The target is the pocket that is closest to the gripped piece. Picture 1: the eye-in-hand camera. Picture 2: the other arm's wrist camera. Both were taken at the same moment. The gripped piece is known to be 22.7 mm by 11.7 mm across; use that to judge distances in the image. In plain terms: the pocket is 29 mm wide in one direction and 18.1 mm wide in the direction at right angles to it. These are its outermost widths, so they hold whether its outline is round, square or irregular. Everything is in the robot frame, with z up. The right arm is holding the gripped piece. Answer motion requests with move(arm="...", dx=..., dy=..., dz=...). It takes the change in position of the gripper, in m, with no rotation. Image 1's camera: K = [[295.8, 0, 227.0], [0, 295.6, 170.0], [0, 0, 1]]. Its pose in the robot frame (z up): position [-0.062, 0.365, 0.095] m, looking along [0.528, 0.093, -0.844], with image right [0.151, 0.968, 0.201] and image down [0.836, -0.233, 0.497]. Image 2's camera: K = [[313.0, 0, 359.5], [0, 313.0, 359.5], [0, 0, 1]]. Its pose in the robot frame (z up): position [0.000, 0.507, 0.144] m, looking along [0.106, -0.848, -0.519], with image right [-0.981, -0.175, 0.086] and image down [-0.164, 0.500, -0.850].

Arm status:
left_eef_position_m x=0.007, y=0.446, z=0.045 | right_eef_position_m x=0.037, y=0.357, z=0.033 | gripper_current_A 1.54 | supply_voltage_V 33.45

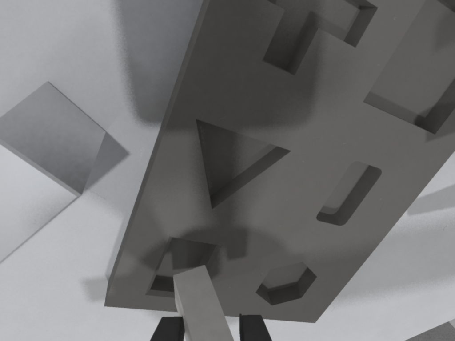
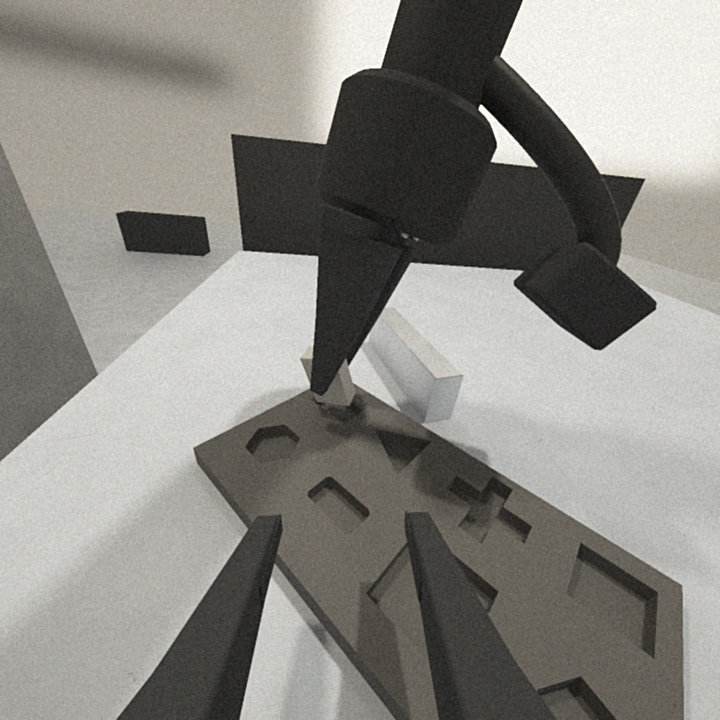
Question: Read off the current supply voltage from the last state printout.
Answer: 33.45 V
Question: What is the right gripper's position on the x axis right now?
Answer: 0.037
